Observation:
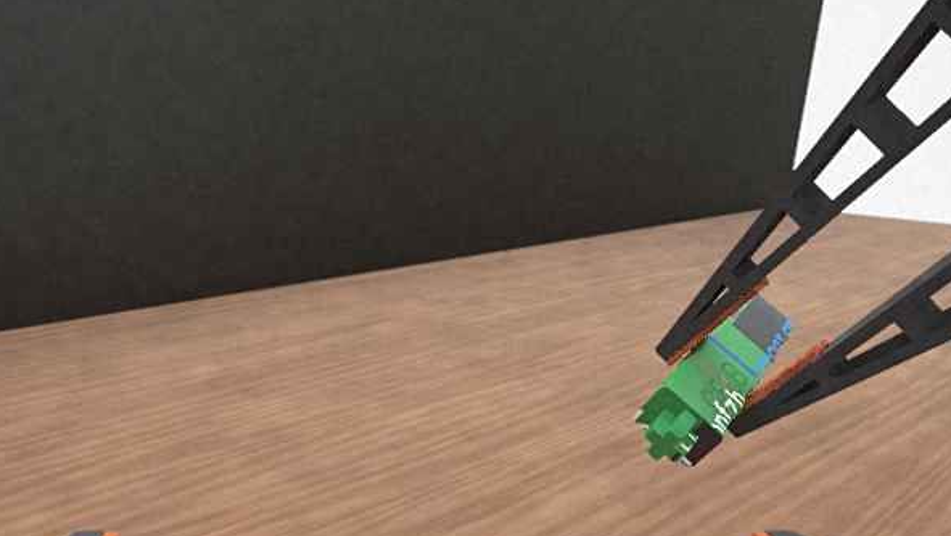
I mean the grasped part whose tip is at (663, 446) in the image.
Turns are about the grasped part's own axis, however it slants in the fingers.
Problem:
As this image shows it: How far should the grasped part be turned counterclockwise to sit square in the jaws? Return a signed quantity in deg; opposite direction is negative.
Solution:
-5
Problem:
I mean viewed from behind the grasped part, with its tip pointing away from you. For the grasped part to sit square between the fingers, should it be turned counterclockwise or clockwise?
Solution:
Counterclockwise
